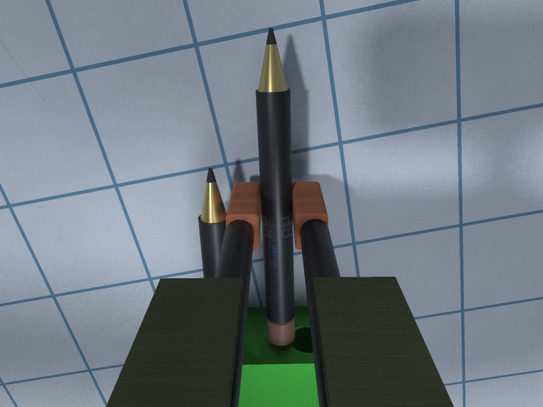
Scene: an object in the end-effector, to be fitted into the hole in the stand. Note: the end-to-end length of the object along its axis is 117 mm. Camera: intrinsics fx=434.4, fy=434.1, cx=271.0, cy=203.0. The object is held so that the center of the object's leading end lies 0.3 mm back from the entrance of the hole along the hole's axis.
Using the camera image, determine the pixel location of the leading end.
x=281, y=338
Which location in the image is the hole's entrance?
x=308, y=338
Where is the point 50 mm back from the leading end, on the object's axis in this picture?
x=277, y=227
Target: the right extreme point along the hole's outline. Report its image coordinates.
x=327, y=338
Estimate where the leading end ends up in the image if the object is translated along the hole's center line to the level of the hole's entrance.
x=281, y=338
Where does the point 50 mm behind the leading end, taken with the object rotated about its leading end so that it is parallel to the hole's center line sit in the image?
x=280, y=229
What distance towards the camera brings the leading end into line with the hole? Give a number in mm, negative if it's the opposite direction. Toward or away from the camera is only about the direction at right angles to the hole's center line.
-0.9
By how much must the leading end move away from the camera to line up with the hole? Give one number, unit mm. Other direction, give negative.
+0.9
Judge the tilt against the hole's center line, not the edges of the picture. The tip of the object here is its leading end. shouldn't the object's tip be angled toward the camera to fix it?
no
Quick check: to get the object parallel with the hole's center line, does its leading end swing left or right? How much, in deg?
left, 1°
